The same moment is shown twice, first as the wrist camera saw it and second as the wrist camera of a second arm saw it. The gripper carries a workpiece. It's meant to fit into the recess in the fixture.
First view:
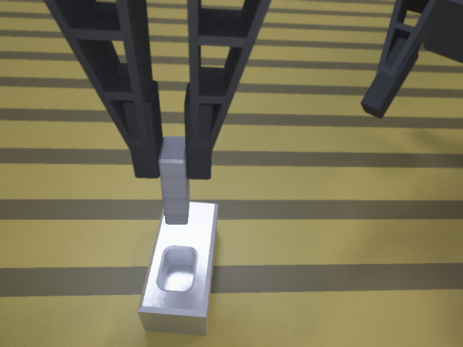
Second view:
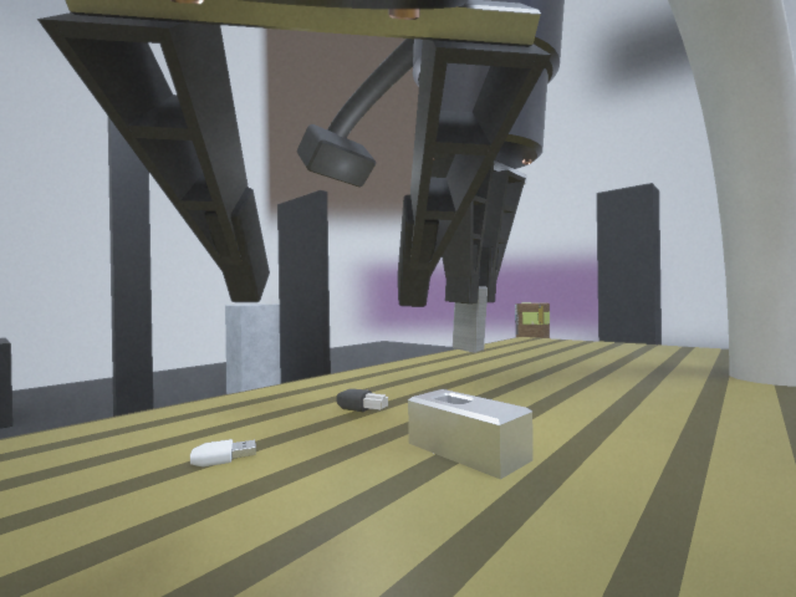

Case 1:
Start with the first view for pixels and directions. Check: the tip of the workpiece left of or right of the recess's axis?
right

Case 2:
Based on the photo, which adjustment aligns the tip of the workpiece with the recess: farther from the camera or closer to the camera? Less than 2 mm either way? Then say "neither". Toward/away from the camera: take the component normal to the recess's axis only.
closer

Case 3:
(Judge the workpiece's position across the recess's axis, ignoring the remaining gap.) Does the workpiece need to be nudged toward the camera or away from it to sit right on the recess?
Toward it

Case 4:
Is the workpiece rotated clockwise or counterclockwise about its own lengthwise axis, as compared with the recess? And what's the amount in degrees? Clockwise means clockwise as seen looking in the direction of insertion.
counterclockwise, 5 degrees

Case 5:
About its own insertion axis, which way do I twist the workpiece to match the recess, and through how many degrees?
Clockwise, through 5 degrees.

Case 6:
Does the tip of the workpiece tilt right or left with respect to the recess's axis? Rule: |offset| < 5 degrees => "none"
none

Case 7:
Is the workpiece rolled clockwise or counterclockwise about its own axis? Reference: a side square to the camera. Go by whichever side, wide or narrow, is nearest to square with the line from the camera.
clockwise

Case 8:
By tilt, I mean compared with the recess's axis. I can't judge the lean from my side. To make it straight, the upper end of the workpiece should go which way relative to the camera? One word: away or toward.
toward

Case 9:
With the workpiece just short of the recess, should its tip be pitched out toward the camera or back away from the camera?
Back away from the camera
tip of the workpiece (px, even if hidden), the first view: [178, 212]
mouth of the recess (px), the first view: [177, 267]
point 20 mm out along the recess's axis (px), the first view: [175, 245]
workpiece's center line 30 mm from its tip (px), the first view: [174, 158]
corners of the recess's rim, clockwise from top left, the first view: [166, 246], [196, 249], [190, 290], [157, 287]
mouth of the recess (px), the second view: [452, 398]
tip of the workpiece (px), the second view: [467, 349]
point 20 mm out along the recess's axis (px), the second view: [452, 363]
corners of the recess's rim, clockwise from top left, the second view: [430, 397], [447, 392], [476, 399], [459, 404]
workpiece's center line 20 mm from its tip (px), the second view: [469, 313]
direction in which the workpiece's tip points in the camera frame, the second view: [-0.04, 1.00, 0.07]
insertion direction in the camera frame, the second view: [0.02, 1.00, 0.00]
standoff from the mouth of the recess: 0.029 m
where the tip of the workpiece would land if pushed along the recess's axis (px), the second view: [468, 402]
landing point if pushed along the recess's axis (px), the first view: [181, 246]

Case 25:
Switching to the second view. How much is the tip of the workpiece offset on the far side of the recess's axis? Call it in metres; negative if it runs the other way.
-0.007

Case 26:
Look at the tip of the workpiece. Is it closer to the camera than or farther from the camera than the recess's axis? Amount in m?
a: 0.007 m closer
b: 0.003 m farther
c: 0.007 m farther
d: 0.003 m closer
a
